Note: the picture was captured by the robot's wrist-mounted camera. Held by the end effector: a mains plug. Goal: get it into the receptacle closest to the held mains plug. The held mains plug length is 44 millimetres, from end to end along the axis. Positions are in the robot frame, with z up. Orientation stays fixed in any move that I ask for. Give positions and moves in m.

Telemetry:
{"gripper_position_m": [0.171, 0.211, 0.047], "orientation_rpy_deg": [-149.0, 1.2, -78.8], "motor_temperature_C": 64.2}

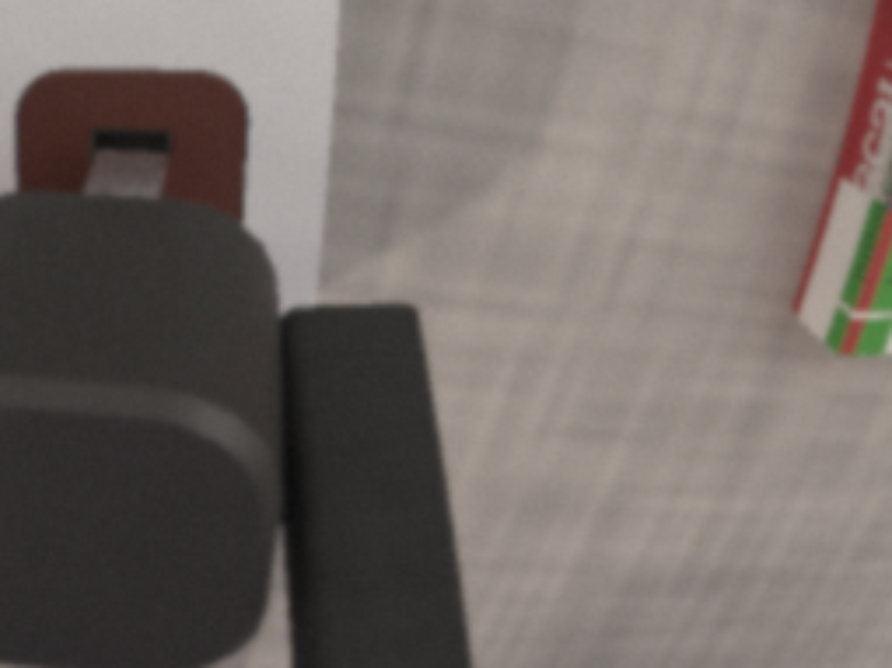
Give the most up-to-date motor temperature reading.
64.2 C

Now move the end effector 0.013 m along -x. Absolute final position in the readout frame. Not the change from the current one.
[0.158, 0.211, 0.047]
